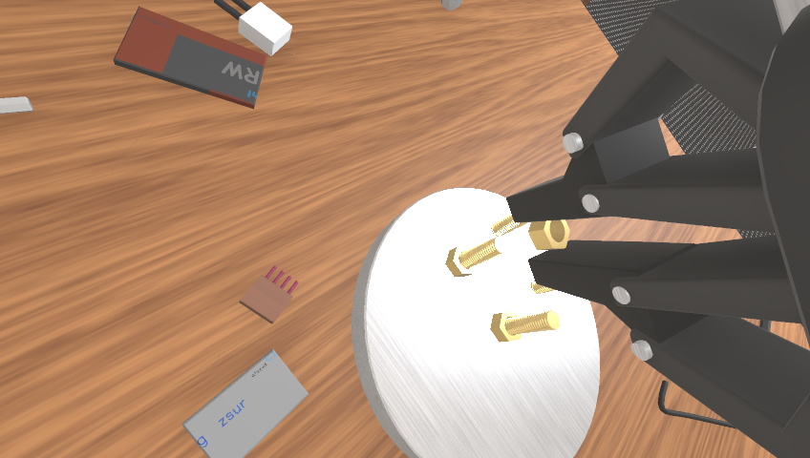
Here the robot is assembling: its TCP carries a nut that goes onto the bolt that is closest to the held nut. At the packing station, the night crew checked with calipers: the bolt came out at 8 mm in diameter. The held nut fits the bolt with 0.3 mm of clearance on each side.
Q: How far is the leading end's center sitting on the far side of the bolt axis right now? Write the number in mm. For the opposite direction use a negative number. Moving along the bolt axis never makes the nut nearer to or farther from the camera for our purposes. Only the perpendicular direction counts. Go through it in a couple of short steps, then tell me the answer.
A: Leading end at (540, 232), bolt at (501, 244)
Gap along the axis ≈ 18.3 mm
Pushed straight on, it lands at (505, 247)
Its miss has a component of 2.6 px farther from the camera
Scale that way ≈ 1.74 px/mm
Offset = 2.6 / 1.74 = 1.5 mm
=> 1.5

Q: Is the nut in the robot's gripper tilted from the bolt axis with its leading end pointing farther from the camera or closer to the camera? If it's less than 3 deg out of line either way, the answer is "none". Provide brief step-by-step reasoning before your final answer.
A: Leading end at (540, 232)
10 mm back along its center line: (565, 228)
If it were straight, that would be at (563, 223)
The difference has a component of 0.0 px farther from the camera
At about 1.78 px/mm, that's 0.0 / 1.78 = 0.0 mm
Its back end leans asin(0.0 / 10) = 0° that way
=> none

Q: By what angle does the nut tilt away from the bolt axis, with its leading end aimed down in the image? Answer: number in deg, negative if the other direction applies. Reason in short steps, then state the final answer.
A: Leading end at (540, 232)
10 mm back along its center line: (565, 228)
If it were straight, that would be at (563, 223)
The difference has a component of 6.2 px down in the image
At about 2.99 px/mm, that's 6.2 / 2.99 = 2.1 mm
Its back end leans asin(2.1 / 10) = 12° that way, so its leading end points up in the image
=> -12

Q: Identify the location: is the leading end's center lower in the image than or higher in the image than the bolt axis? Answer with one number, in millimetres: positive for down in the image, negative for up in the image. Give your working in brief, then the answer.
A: Leading end at (540, 232), bolt at (501, 244)
Gap along the axis ≈ 18.3 mm
Pushed straight on, it lands at (505, 247)
Its miss has a component of 3.8 px down in the image
Scale that way ≈ 2.5 px/mm
Offset = 3.8 / 2.5 = 1.5 mm
=> 1.5
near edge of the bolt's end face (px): (495, 247)
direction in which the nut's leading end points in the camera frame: [-0.53, 0.14, 0.84]
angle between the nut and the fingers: 20 deg
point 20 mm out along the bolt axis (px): (540, 228)
